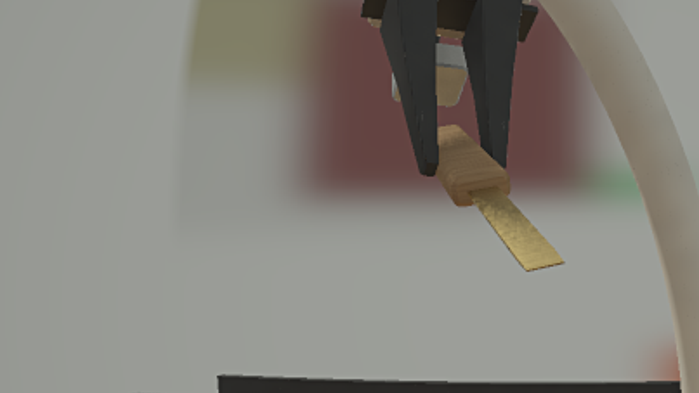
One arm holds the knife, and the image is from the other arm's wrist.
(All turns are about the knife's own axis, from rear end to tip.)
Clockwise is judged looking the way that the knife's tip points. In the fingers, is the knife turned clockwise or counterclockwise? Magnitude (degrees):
Clockwise, 17°
